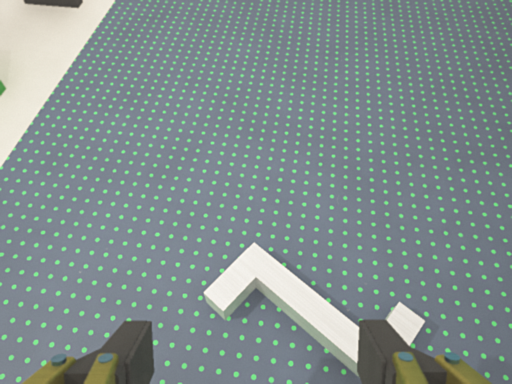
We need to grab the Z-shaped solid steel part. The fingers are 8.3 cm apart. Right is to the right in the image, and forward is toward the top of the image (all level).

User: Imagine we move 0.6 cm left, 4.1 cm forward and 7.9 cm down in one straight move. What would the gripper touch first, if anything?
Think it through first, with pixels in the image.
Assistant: Path of the gripper's tip: (255, 345) to (247, 307)
Height above the table: 11.4 cm to 3.5 cm
Nothing is in the way.
Answer: Nothing

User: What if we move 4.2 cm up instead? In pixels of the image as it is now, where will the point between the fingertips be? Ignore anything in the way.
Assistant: (255, 313)

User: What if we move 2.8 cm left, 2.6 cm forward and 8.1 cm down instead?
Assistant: (210, 332)
